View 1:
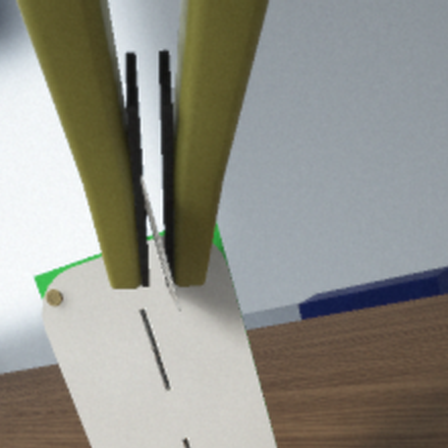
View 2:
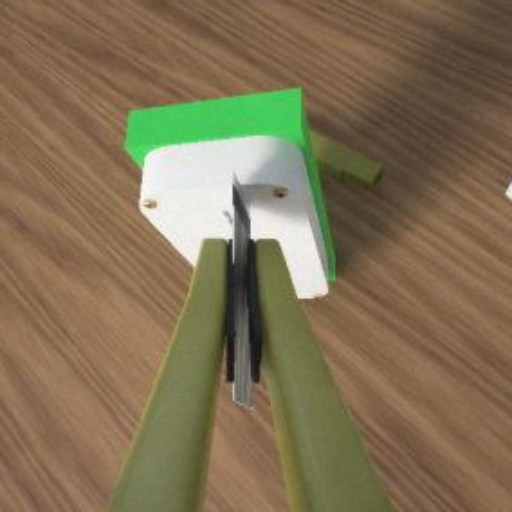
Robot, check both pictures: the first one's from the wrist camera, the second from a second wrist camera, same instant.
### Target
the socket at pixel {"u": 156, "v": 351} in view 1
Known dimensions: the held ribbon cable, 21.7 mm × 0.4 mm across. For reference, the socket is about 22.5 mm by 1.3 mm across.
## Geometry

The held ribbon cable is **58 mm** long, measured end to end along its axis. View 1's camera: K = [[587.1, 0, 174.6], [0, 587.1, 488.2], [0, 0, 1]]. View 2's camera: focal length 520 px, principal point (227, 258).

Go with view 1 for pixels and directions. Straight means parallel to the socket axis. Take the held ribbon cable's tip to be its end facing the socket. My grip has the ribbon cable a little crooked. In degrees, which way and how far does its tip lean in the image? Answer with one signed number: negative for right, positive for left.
2°

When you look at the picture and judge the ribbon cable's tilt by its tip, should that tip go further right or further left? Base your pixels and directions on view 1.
The tip should go further right.

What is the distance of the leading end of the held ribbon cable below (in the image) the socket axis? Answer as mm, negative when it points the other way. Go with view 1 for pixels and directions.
-26

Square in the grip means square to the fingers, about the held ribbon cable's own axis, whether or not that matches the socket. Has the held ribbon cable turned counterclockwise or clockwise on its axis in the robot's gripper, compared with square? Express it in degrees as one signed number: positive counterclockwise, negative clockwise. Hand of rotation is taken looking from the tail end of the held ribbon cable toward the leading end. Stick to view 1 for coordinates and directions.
14
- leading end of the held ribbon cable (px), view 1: (157, 248)
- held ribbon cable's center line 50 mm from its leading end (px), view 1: (161, 248)
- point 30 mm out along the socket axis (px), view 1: (153, 374)
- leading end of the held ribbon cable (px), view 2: (242, 190)
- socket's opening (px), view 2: (234, 225)
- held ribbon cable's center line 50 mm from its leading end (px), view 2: (243, 370)
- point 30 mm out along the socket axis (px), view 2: (230, 315)
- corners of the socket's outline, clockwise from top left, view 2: (223, 211), (227, 211), (244, 238), (240, 238)
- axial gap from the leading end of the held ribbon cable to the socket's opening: 0 mm
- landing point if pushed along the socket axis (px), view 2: (242, 189)
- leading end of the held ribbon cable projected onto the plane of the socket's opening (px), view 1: (157, 248)

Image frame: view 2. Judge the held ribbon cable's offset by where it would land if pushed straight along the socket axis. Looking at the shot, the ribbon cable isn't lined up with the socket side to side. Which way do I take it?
Left
